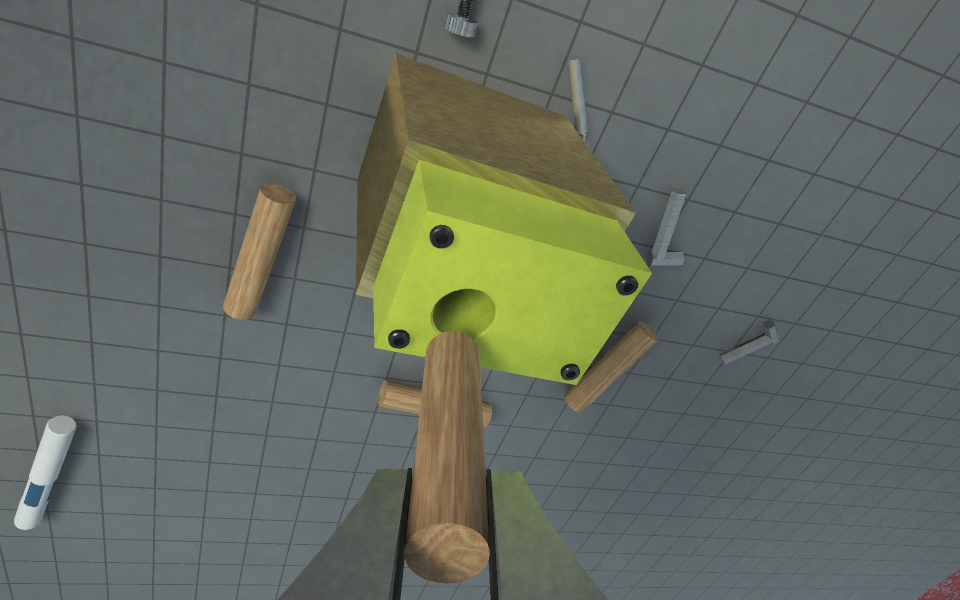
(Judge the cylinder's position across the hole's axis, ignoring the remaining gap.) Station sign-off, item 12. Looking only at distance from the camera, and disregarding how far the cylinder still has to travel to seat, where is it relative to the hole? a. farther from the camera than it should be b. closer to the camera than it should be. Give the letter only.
a
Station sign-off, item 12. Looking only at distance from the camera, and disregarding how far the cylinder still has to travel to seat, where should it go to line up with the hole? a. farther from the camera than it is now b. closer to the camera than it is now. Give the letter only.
b
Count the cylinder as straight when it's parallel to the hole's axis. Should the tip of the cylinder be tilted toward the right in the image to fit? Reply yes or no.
no
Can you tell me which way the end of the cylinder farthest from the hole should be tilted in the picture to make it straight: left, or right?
Right
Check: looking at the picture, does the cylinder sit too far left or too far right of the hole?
Too far left
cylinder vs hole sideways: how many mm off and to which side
5.2 mm, left
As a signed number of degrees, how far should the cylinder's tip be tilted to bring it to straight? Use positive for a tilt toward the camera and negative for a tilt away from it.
+13°
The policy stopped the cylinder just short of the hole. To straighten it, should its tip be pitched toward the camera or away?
Its tip should be pitched toward the camera.
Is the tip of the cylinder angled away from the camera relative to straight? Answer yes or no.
yes
